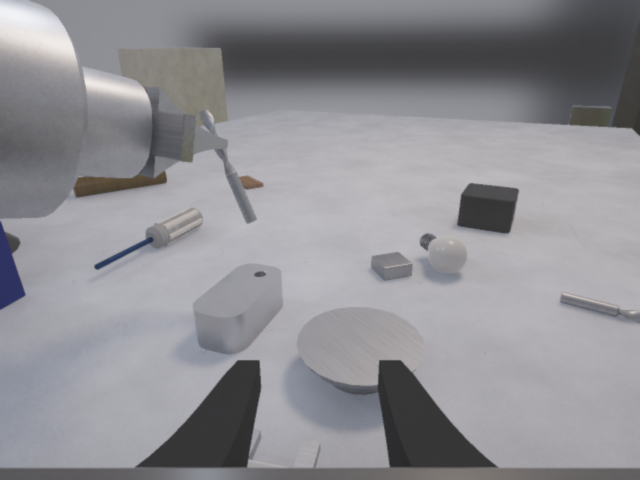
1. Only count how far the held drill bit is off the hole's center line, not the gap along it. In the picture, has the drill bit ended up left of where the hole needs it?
Yes
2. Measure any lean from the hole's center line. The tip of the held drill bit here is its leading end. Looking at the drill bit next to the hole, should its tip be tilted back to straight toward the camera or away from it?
Its tip should be tilted back away from the camera.
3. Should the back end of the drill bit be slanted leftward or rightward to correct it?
It should be slanted rightward.
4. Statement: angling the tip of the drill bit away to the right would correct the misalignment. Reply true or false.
false
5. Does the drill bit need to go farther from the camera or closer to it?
Closer to the camera, by 7 mm.
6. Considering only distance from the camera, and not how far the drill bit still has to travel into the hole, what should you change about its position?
Move it closer to the camera
